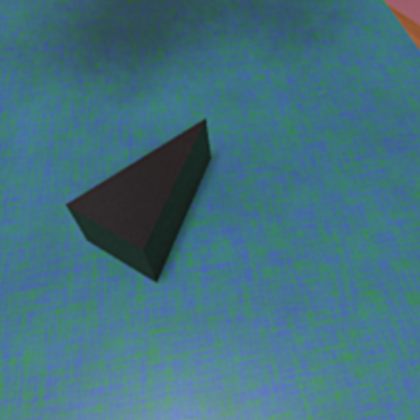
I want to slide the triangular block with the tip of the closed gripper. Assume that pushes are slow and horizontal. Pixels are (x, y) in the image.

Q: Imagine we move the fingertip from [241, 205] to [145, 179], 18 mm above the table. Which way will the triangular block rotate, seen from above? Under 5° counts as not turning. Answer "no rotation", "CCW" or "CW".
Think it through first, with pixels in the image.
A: In the image, it goes mostly left.
The center of mass is at [148, 205]. Projected to the push's height, it's at [145, 198].
The push's line passes above the center of mass.
Pushing left, above the center of mass, turns it counterclockwise.
Answer: CCW
